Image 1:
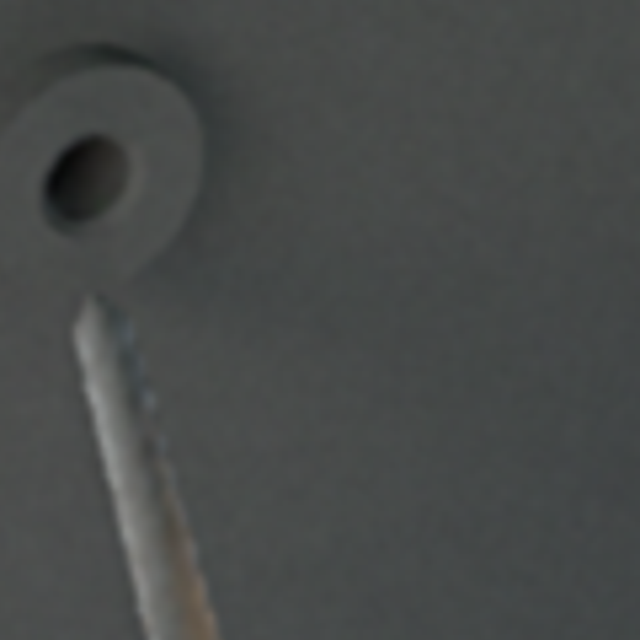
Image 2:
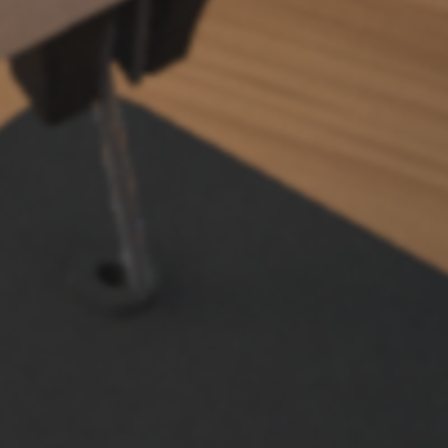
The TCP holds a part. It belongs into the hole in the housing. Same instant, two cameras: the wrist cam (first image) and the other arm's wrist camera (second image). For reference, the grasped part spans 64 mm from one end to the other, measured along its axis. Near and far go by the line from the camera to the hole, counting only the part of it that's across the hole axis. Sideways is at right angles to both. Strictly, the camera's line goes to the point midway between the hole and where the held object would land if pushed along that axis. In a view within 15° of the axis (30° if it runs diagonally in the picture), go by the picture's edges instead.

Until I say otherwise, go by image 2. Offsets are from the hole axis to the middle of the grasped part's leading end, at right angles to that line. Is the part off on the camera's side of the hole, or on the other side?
the camera's side
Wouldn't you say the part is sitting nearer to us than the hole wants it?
Yes
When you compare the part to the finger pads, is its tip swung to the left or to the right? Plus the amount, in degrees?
0°
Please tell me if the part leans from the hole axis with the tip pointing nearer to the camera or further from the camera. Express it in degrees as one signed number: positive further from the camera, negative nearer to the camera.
8
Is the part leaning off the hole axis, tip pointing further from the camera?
Yes
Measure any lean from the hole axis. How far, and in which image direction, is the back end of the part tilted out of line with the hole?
12° to the left
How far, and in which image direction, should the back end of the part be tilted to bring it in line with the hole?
12° to the right
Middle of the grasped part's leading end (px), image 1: (93, 295)
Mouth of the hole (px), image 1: (92, 184)
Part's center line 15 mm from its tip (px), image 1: (135, 455)
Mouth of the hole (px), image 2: (115, 271)
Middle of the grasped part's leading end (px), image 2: (143, 299)
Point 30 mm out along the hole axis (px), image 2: (147, 70)
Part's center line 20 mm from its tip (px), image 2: (122, 185)
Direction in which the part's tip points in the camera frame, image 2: [0.27, 0.64, 0.72]
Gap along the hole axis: 0 mm
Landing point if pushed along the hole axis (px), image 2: (143, 300)
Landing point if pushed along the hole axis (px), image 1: (92, 293)
